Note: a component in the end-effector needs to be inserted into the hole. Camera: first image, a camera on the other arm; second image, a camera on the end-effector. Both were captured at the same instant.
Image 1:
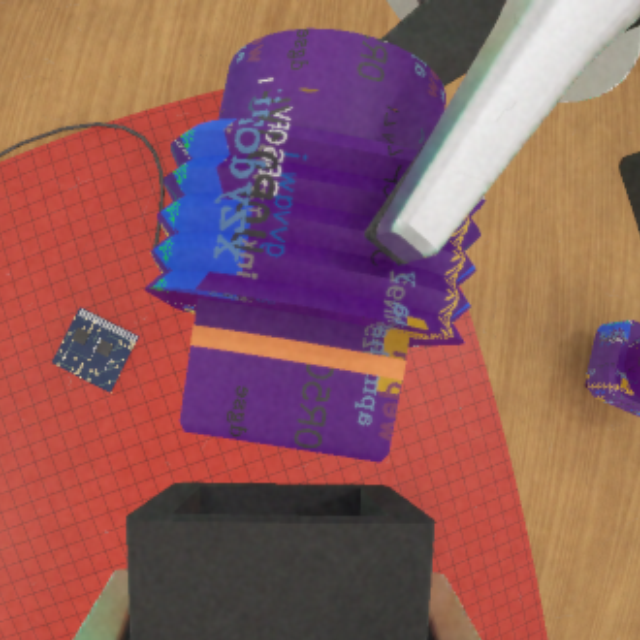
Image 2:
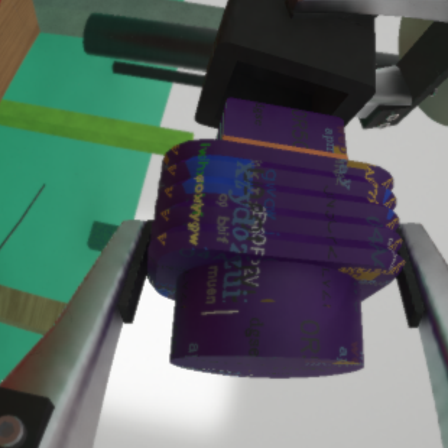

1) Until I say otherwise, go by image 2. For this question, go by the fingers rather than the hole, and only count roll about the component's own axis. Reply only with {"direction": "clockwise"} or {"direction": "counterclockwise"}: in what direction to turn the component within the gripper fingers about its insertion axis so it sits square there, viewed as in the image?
{"direction": "counterclockwise"}
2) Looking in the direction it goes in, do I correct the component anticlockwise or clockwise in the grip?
anticlockwise
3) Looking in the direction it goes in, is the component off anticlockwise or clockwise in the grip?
clockwise
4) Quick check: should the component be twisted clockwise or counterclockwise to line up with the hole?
clockwise
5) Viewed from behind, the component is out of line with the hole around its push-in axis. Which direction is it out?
Counterclockwise
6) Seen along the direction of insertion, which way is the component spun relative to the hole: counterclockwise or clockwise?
It's spun counterclockwise.
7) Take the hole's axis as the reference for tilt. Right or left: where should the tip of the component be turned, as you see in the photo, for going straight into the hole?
right
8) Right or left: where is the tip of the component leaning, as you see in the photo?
left
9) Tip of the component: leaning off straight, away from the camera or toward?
Away
